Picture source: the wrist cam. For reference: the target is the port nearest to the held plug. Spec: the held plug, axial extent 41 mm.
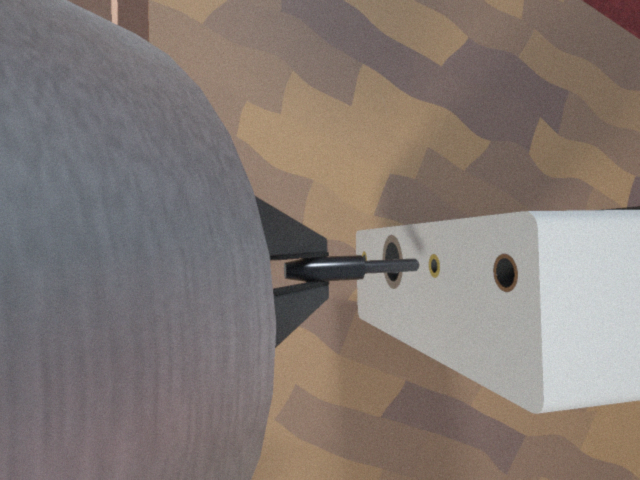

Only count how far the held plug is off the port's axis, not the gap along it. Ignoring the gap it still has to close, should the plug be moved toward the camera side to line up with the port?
Yes

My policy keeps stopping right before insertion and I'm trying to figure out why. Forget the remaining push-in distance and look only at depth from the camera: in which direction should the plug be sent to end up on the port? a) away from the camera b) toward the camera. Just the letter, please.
b

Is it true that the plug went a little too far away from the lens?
Yes
